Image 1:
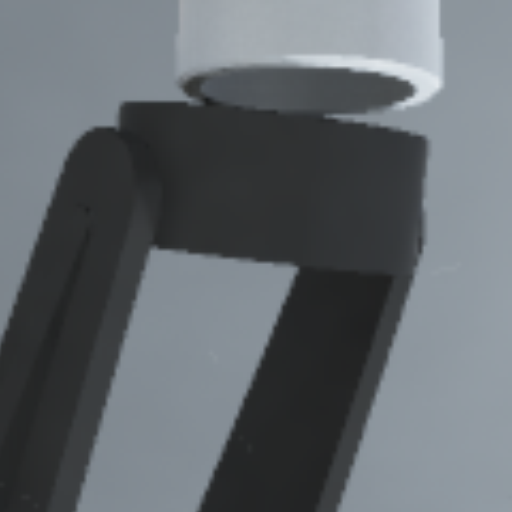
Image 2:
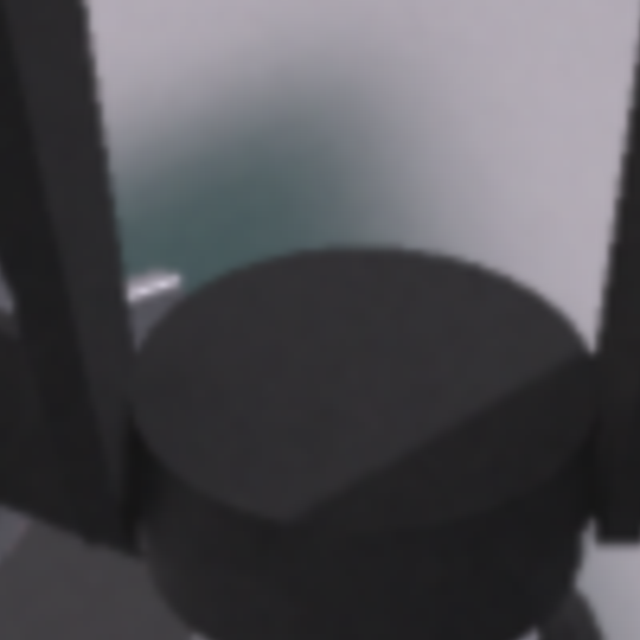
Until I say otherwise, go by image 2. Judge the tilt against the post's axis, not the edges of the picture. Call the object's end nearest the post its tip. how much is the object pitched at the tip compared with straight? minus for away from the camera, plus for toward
-9°
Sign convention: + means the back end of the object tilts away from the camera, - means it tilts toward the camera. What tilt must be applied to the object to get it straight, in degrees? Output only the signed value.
+9
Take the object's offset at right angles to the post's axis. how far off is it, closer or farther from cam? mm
closer, 5.1 mm
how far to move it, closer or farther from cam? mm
farther, 5.1 mm
